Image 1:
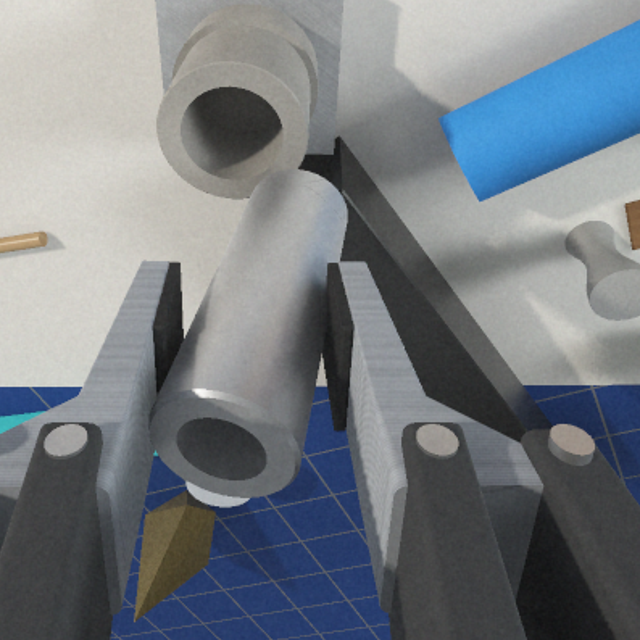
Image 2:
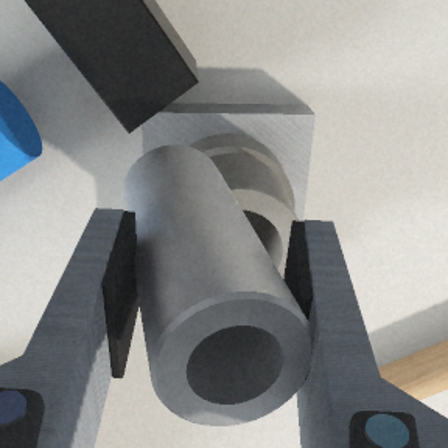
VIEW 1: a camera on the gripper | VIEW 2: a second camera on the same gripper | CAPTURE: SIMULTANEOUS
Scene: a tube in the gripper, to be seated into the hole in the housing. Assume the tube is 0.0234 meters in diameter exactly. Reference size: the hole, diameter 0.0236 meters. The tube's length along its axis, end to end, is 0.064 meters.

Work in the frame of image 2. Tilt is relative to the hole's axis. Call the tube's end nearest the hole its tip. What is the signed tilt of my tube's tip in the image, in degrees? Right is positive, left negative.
-8°
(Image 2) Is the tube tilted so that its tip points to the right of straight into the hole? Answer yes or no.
no
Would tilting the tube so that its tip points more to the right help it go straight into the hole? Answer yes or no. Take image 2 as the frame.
yes
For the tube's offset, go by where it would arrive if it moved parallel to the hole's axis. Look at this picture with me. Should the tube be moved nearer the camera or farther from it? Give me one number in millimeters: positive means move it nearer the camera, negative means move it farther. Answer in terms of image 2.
-19.0 mm
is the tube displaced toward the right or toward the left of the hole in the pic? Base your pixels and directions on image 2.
toward the left
